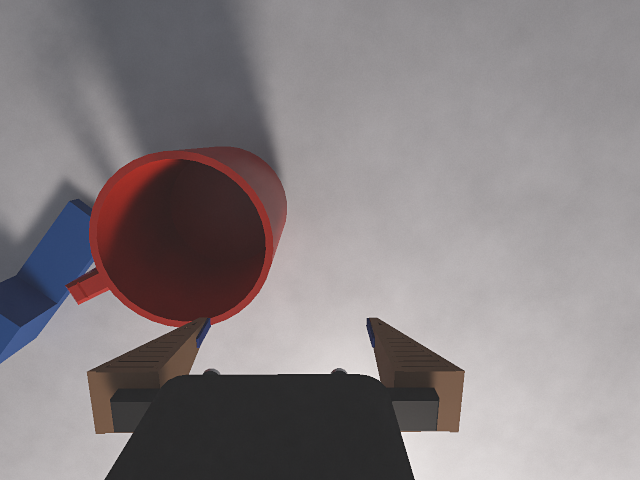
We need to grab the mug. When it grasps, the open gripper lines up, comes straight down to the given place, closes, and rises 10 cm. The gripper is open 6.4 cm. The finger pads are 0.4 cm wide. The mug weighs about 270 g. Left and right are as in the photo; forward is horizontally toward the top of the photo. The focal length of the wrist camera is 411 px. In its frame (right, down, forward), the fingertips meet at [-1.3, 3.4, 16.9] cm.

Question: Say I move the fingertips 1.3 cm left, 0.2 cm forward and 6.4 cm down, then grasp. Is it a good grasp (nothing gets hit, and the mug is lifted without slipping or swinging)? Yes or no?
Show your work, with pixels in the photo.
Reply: Open fingertips: [215, 269] and [329, 270]
Their height above the table: 6.9 cm
Way in: clear.
The fingers overlap it by 3.5 cm from their tips.
Width at the pads: 0.8 cm
Once gripped, the pads press on it about 5° from head-on.
Weight: about 270 g
Center of mass: [203, 223], 4.3 cm horizontally from the middle of where it's gripped
The pads can hold that.
Answer: Yes

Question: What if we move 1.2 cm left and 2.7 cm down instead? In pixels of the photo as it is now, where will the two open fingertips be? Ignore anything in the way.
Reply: [198, 297] and [333, 297]

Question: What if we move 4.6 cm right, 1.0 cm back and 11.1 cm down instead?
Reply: [319, 264] and [413, 264]

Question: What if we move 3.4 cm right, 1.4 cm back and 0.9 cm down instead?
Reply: [294, 341] and [438, 341]

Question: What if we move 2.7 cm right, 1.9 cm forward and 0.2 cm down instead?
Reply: [274, 277] and [431, 277]
